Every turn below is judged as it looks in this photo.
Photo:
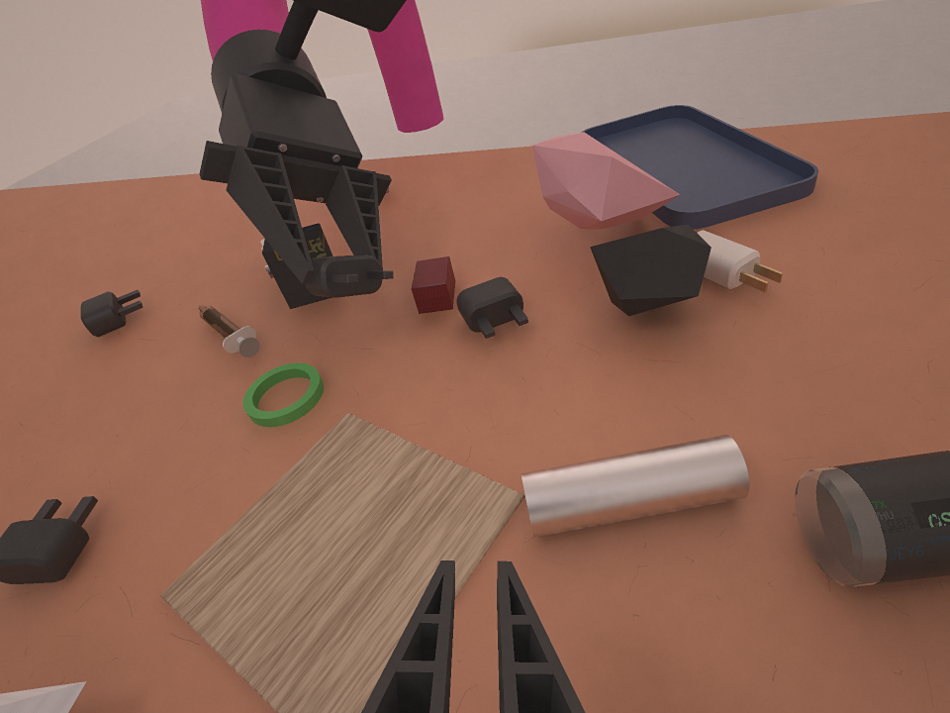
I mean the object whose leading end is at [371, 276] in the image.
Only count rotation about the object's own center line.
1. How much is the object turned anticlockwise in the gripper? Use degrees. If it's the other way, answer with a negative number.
7
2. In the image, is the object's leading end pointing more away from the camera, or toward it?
Toward
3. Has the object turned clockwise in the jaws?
No
